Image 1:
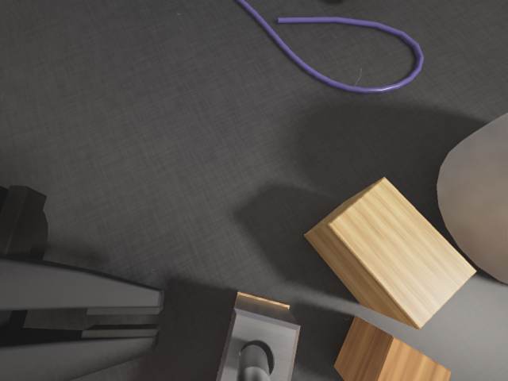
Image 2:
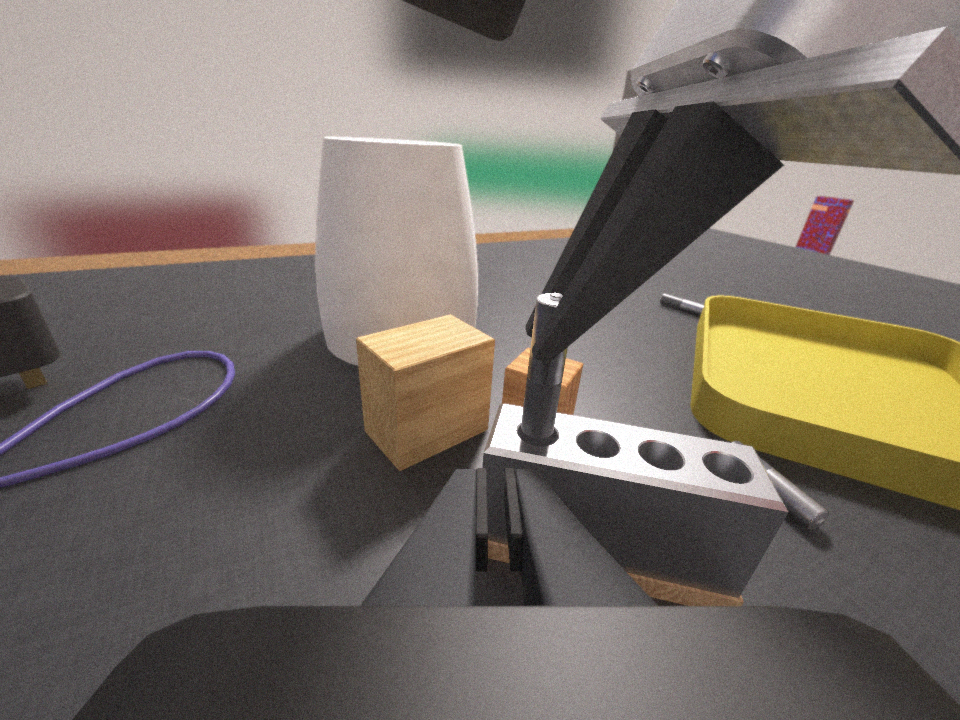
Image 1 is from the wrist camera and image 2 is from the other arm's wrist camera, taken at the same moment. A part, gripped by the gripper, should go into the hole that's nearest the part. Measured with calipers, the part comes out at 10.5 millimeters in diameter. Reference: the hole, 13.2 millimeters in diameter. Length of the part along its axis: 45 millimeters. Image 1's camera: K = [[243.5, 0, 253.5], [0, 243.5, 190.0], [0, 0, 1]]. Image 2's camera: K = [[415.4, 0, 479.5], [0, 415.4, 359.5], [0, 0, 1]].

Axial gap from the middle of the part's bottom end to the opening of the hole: 2 mm
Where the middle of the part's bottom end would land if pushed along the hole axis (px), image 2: [536, 434]
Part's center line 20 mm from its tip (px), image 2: [544, 375]
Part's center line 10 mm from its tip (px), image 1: [253, 372]
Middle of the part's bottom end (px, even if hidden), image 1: [253, 360]
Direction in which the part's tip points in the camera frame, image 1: [0.00, 0.27, 0.96]
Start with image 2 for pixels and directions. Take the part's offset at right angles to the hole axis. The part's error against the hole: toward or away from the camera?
Toward
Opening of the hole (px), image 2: [537, 432]
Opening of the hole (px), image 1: [256, 360]
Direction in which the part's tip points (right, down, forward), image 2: [-0.05, 0.88, 0.47]
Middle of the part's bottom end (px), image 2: [537, 428]
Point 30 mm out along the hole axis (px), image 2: [550, 350]
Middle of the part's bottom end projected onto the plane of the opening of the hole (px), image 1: [253, 358]
